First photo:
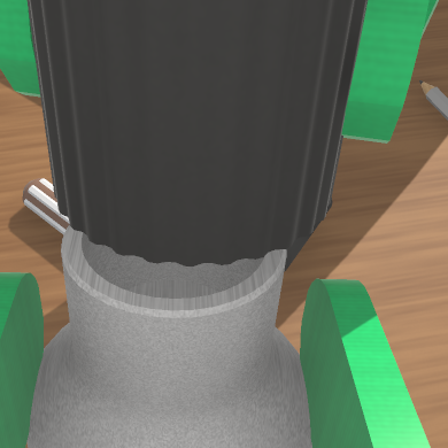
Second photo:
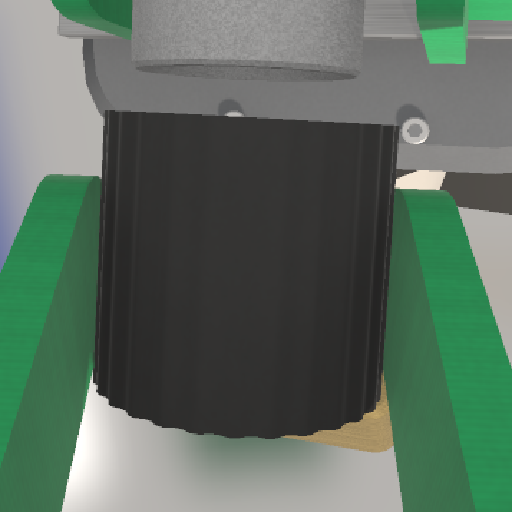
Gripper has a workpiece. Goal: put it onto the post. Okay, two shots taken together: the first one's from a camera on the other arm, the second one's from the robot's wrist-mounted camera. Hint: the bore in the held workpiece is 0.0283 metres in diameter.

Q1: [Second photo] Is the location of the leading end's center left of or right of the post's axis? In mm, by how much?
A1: Right, 0.9 mm
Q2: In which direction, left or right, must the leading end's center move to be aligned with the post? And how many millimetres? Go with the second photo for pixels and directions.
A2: Left, 0.9 mm
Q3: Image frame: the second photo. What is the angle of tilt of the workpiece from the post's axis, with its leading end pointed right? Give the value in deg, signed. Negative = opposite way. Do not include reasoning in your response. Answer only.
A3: +1
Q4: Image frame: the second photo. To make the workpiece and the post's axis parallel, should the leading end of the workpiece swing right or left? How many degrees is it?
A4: Left, 1°
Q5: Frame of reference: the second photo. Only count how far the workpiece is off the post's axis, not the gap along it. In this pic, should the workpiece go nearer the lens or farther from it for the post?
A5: Farther
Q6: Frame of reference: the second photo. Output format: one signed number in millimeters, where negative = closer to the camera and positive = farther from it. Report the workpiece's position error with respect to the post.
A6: -4.5
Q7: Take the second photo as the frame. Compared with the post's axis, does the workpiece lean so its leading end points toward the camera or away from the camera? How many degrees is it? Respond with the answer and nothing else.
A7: 0°
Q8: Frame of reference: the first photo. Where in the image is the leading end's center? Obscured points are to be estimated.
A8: [191, 182]
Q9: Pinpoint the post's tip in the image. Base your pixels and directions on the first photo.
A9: [174, 237]
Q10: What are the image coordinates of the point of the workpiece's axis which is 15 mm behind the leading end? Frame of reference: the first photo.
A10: [195, 54]
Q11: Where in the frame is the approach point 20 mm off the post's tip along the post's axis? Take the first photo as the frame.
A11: [177, 70]
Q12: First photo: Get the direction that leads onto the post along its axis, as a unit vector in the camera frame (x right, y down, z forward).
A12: [-0.01, 0.77, 0.63]
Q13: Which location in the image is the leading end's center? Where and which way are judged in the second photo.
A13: [251, 118]
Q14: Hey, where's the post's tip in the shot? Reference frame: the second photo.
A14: [245, 73]
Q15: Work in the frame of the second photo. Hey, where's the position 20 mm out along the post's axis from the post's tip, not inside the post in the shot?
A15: [238, 243]
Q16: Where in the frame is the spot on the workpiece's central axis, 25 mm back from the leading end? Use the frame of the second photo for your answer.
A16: [239, 338]
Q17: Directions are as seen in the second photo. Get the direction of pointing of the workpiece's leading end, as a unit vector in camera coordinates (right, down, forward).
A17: [0.05, -1.00, -0.07]
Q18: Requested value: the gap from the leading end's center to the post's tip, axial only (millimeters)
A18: 5.2 mm
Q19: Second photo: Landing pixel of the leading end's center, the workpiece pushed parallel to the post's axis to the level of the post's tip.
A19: [253, 71]
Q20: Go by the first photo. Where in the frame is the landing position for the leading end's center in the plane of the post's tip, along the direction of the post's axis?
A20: [190, 218]
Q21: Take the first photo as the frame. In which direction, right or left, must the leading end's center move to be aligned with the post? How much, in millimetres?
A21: Left, 1.9 mm
